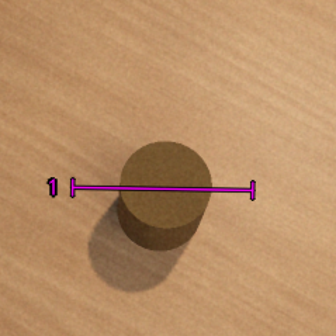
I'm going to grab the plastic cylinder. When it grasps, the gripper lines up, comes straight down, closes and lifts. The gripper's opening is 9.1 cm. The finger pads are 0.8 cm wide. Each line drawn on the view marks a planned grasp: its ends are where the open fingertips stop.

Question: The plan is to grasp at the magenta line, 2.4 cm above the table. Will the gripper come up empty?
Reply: No
